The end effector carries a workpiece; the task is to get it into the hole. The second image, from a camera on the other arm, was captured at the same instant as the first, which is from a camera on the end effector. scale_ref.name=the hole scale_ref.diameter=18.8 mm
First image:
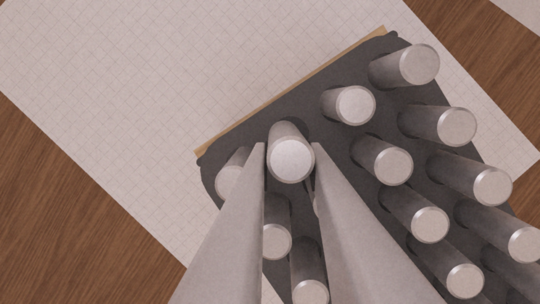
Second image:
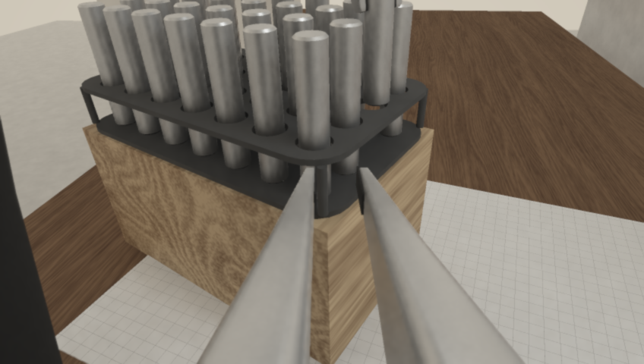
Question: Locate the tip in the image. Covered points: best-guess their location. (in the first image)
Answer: [283, 135]

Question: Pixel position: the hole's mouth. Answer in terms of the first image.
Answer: [290, 134]

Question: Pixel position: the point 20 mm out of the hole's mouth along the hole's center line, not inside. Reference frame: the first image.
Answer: [291, 138]

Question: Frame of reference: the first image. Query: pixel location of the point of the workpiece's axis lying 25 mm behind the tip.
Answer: [285, 140]

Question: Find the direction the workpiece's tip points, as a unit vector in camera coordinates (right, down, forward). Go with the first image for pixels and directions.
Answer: [0.00, -0.15, 0.99]

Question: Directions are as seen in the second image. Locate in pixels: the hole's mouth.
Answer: [371, 103]

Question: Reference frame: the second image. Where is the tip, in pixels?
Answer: [376, 102]

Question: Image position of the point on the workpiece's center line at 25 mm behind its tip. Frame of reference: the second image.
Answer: [377, 58]

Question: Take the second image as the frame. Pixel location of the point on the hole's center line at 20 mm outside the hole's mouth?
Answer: [372, 69]

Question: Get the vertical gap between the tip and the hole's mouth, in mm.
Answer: 0.3

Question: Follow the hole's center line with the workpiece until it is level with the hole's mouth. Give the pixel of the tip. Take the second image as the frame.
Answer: [376, 102]

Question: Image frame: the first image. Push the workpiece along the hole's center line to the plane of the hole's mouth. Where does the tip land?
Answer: [283, 135]

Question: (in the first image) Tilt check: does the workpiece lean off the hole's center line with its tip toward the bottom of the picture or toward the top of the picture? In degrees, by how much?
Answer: 0.4° up

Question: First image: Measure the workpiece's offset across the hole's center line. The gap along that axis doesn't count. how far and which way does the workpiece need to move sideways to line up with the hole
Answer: 3.4 mm right
